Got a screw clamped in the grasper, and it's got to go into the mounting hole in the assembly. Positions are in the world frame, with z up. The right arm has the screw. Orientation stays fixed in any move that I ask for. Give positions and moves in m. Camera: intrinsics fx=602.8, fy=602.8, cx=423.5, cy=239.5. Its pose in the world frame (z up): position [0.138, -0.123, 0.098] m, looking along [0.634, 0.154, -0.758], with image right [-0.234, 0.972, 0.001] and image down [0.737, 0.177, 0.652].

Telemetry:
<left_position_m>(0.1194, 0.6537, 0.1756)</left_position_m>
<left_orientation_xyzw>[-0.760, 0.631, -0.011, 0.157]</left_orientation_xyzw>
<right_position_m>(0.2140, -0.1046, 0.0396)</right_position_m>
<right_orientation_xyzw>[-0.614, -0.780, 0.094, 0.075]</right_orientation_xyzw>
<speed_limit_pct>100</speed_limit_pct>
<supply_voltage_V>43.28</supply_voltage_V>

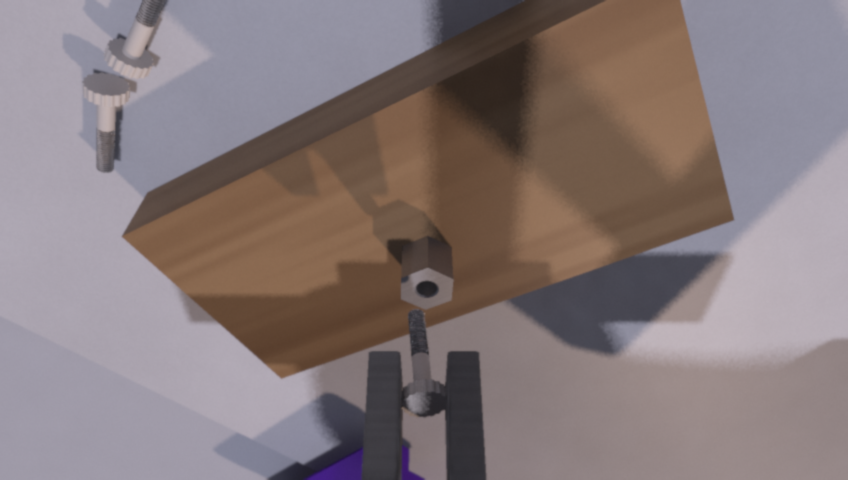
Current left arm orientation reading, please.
[-0.760, 0.631, -0.011, 0.157]
